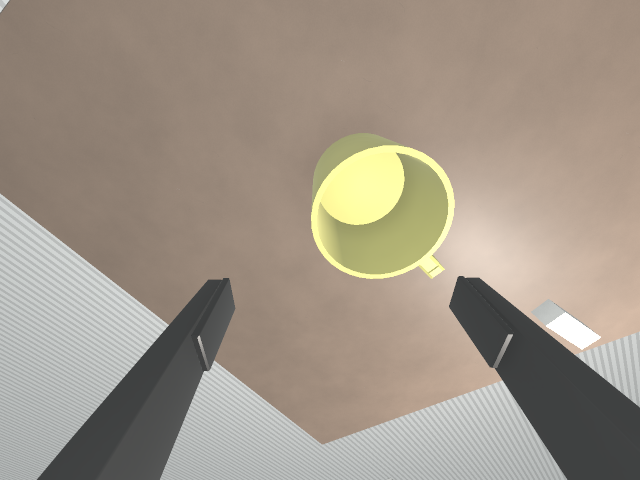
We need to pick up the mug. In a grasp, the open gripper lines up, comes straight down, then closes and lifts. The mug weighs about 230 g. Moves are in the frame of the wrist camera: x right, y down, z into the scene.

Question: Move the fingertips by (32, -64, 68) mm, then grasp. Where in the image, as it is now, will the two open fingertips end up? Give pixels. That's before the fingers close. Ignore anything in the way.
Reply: (316, 174) and (446, 174)

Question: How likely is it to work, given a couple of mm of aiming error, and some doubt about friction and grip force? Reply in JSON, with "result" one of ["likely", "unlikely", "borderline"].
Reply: {"result": "borderline"}

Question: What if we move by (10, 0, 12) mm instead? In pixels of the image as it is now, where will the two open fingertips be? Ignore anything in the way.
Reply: (265, 287) and (460, 285)

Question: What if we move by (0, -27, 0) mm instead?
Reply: (232, 223) and (452, 222)

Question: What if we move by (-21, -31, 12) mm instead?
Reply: (194, 215) and (390, 214)

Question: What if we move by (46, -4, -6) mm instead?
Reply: (352, 286) and (584, 285)

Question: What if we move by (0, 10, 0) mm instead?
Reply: (232, 318) and (452, 316)

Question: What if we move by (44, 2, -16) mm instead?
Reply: (351, 309) and (611, 306)

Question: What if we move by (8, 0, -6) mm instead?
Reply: (248, 296) and (481, 294)

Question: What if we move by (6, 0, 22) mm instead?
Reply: (261, 283) and (440, 282)
